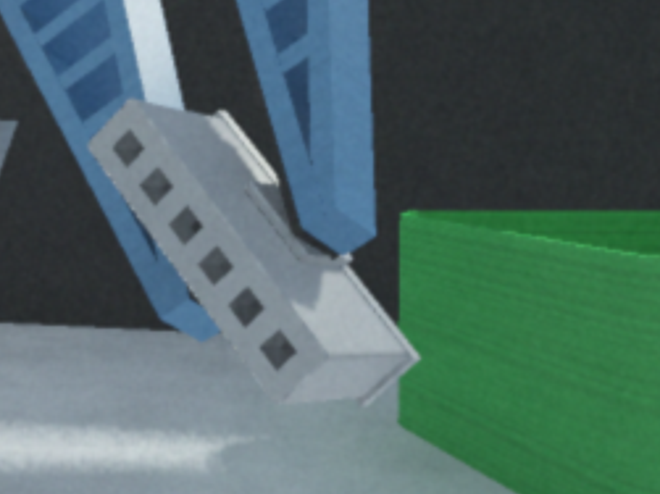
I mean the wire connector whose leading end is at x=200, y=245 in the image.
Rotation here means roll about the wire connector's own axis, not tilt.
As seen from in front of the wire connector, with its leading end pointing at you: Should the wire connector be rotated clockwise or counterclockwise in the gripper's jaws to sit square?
Clockwise

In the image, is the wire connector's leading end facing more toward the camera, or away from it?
Toward
